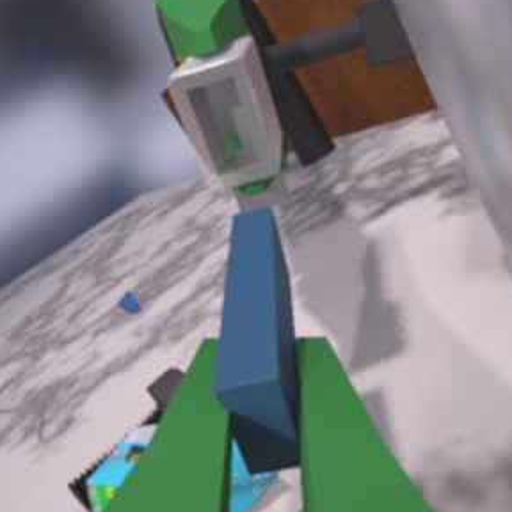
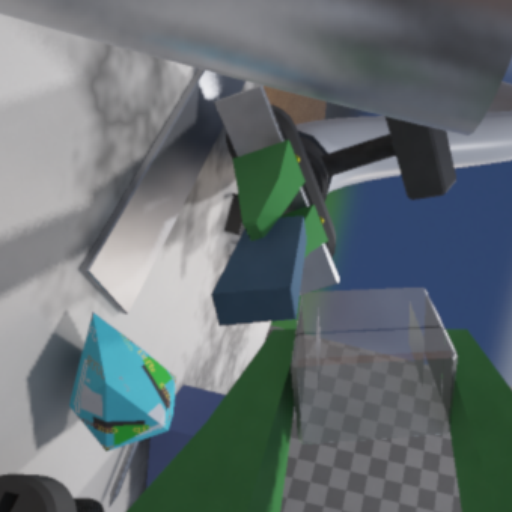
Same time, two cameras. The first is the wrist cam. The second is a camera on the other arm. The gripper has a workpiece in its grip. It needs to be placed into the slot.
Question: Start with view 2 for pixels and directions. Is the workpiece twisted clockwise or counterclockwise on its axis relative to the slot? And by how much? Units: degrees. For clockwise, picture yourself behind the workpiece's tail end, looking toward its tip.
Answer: 3° clockwise
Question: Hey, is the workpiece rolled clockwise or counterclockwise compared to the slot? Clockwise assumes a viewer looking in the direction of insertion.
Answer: Clockwise
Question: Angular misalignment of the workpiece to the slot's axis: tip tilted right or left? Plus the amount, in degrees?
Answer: 1° right
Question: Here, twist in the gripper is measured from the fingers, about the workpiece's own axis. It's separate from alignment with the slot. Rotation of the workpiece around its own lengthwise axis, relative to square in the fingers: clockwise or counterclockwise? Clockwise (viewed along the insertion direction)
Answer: Counterclockwise
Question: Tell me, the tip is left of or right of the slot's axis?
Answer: Left
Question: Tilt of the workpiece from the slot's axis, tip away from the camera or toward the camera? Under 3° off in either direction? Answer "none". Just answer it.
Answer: Away
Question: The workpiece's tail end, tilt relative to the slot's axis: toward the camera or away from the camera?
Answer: Toward
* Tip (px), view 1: (262, 245)
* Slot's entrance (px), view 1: (224, 129)
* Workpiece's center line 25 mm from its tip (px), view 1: (262, 295)
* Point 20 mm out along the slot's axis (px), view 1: (214, 154)
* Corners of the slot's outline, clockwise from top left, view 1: (185, 90), (232, 76), (261, 164), (218, 176)
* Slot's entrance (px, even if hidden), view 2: (364, 324)
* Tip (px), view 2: (254, 307)
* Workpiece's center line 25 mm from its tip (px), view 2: (265, 271)
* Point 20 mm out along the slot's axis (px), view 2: (360, 294)
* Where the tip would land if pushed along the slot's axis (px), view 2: (247, 325)
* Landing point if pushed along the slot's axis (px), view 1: (264, 227)
